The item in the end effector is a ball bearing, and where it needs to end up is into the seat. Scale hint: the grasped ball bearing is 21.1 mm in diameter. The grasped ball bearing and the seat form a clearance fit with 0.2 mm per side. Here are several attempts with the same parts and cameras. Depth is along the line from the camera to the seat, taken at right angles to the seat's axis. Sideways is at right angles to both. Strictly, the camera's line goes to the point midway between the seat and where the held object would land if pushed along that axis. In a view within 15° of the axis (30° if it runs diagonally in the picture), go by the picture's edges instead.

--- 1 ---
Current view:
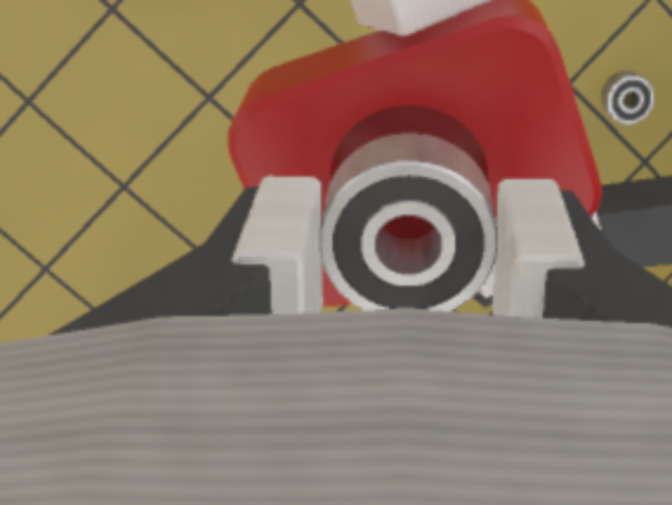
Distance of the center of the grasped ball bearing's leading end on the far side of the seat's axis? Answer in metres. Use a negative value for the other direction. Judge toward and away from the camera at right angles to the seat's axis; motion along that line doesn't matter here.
0.000
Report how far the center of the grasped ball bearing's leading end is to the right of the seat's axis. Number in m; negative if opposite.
0.000
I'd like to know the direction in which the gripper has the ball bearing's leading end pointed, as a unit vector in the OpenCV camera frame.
[0.06, -0.22, 0.97]

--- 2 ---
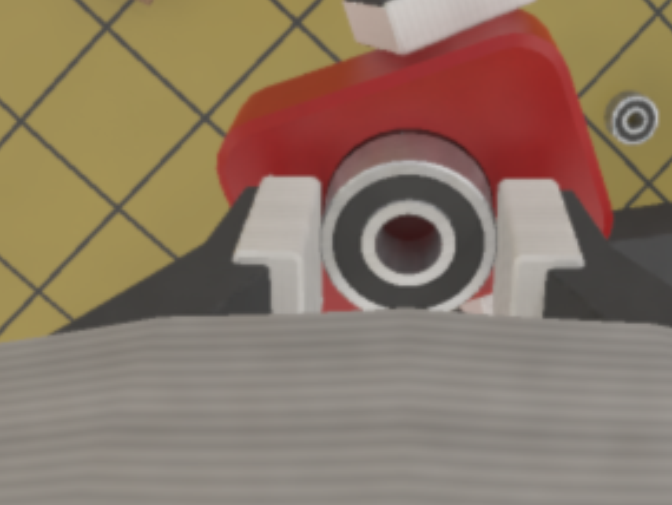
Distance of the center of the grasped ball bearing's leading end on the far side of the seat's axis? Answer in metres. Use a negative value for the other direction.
0.000
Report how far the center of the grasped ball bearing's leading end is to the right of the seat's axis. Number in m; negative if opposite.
0.000
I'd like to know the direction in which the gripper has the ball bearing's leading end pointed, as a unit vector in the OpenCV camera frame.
[0.06, -0.21, 0.98]

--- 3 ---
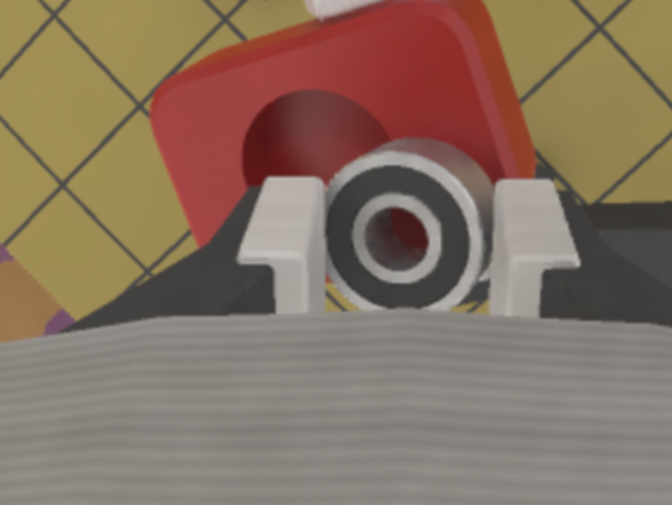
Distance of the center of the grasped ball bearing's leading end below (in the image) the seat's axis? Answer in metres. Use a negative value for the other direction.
+0.005
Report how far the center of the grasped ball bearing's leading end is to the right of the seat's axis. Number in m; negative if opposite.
+0.014
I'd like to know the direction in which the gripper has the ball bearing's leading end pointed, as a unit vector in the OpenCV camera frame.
[0.36, -0.05, 0.93]

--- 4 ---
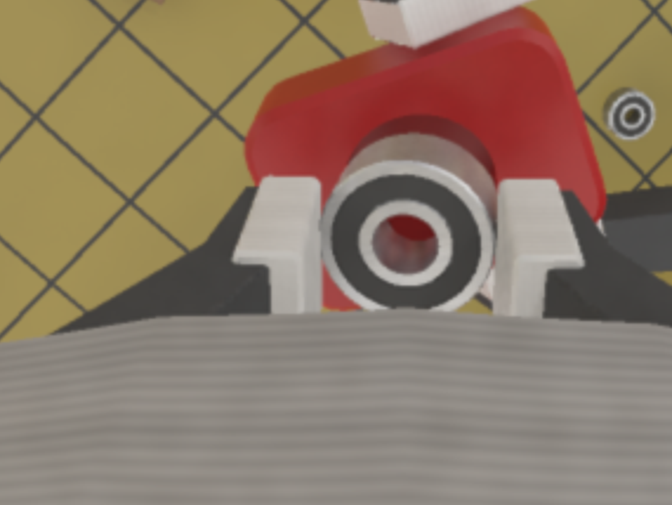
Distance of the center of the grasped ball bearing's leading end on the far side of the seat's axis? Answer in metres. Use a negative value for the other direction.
-0.002
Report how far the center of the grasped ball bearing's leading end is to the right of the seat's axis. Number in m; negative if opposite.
0.000
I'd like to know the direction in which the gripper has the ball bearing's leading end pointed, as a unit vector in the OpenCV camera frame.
[0.20, -0.21, 0.96]

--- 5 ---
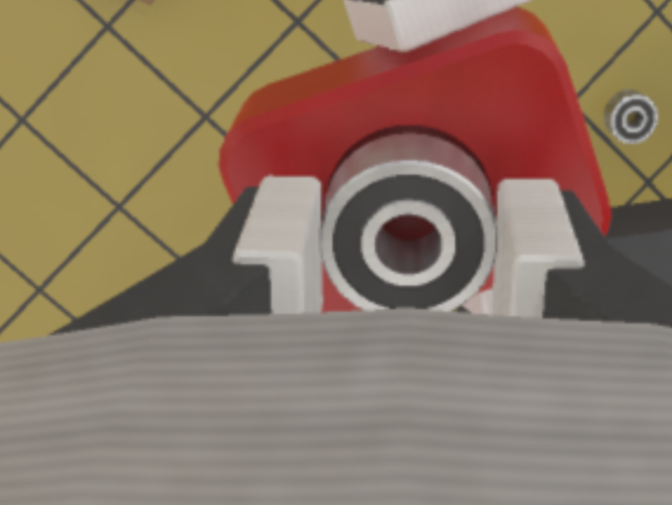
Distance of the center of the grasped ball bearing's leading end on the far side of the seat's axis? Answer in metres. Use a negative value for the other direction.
0.000
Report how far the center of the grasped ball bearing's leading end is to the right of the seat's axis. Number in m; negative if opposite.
0.000
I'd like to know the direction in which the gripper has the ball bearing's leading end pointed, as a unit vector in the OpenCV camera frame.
[0.06, -0.21, 0.98]

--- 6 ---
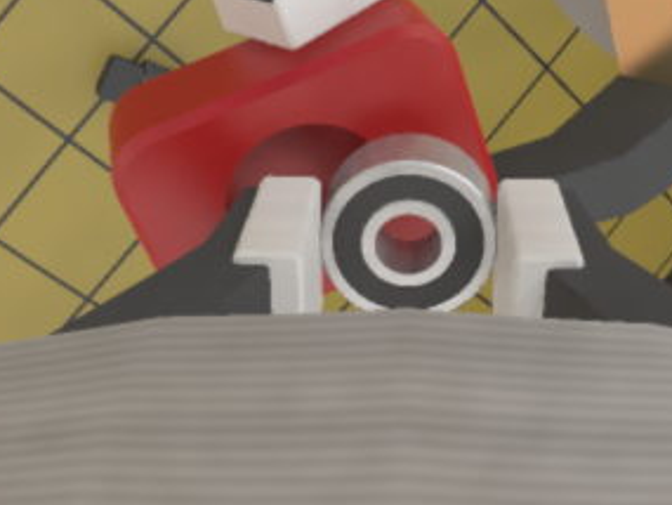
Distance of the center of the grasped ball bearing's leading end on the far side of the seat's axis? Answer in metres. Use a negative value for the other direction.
+0.005
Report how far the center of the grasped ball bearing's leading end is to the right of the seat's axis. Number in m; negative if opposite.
+0.011
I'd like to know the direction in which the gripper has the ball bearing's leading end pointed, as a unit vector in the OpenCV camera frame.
[0.06, -0.21, 0.98]

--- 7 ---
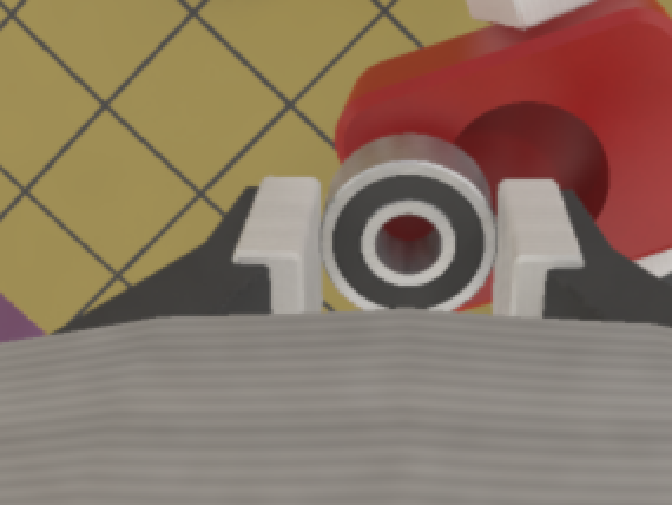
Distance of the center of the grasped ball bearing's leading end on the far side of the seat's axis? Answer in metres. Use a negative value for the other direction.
+0.004
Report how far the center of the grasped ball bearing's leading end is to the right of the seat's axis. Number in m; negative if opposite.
-0.015
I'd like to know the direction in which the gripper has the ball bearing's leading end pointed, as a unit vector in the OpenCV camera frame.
[0.06, -0.21, 0.98]

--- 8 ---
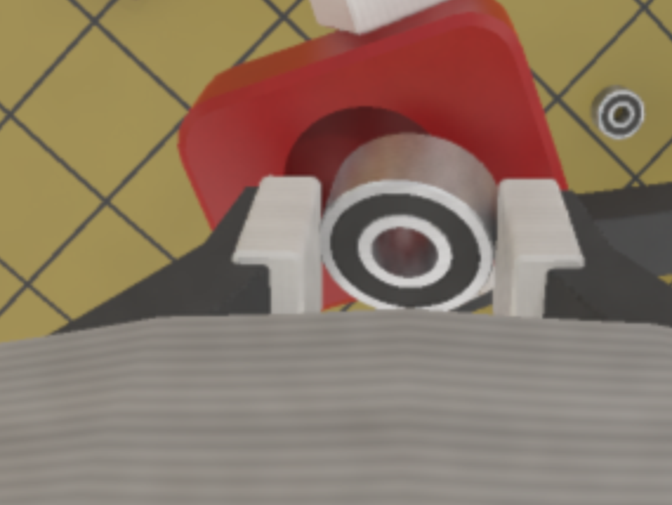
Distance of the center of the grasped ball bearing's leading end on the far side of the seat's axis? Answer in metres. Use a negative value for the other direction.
0.000
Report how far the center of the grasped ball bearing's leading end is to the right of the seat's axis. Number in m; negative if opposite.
+0.007
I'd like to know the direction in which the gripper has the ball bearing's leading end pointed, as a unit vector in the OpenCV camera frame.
[0.20, -0.45, 0.87]
